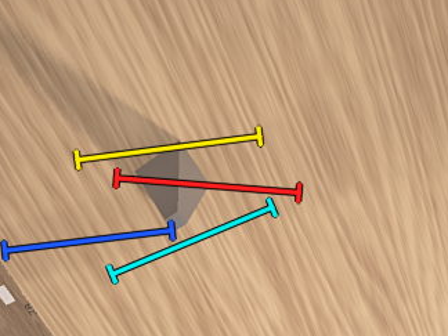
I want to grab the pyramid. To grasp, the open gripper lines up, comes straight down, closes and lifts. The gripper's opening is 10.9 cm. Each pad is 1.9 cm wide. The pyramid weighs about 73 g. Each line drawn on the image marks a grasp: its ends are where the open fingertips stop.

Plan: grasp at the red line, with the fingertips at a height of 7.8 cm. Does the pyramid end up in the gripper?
No.
